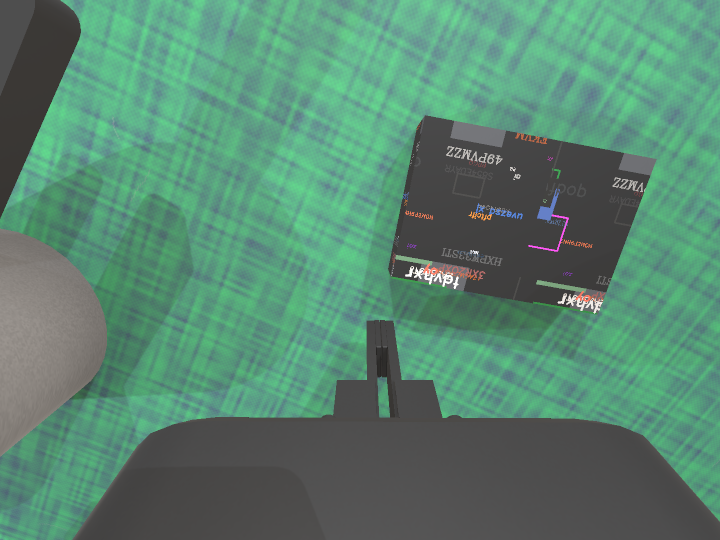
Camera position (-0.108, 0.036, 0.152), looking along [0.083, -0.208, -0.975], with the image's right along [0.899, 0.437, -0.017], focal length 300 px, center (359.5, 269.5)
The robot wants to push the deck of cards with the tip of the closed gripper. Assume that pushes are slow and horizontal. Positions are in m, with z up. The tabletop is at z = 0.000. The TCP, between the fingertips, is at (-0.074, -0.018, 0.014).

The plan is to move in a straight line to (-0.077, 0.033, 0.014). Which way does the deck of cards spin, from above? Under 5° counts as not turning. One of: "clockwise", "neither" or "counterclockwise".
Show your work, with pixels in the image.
The push goes from (379, 334) to (423, 239).
In the image, it goes mostly up.
The center of mass is at (506, 220). Projected to the push's height, it's at (511, 220).
The push's line passes left of the center of mass.
Pushing up, left of the center of mass, turns it clockwise.
Answer: clockwise

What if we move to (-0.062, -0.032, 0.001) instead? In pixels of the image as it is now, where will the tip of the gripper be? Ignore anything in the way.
(387, 353)

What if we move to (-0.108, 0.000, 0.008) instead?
(334, 269)
